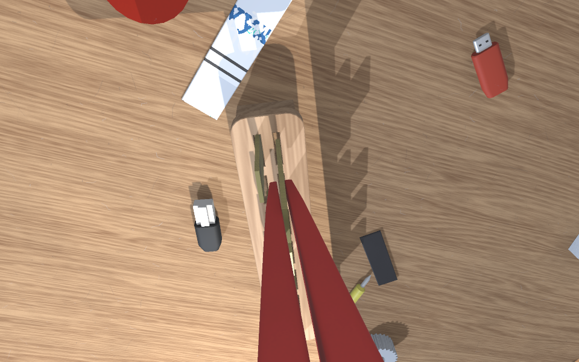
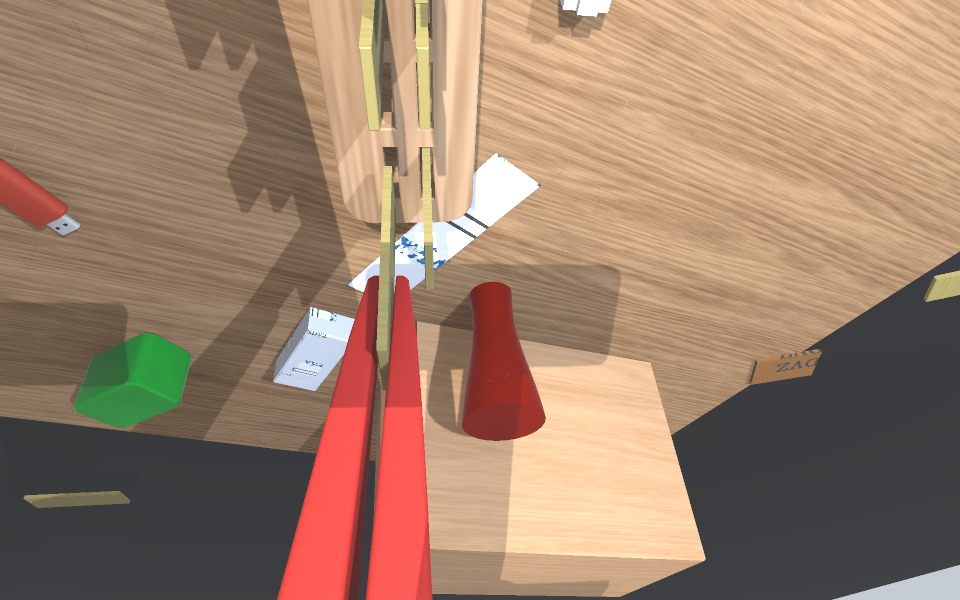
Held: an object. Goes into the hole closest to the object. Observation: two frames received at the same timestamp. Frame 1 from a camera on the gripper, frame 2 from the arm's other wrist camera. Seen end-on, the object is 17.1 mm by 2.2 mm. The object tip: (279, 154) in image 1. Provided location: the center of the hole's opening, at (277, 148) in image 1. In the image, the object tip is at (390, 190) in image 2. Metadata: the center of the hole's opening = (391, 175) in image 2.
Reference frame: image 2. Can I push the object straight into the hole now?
Yes. It's lined up and straight, so slide it straight in.
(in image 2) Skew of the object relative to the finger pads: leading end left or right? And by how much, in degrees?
2.9° left
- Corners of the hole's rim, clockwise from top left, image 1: (272, 133), (279, 132), (283, 163), (276, 164)
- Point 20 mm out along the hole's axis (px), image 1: (279, 168)
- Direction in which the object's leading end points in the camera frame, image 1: [-0.07, -0.53, 0.84]
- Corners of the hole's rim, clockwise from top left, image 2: (382, 148), (396, 148), (400, 199), (387, 199)
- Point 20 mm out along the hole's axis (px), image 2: (390, 225)
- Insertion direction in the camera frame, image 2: [-0.07, -0.79, 0.61]
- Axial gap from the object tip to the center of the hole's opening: 0.61 cm
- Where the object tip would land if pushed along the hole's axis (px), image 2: (390, 175)
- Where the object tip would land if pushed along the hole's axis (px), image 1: (278, 148)
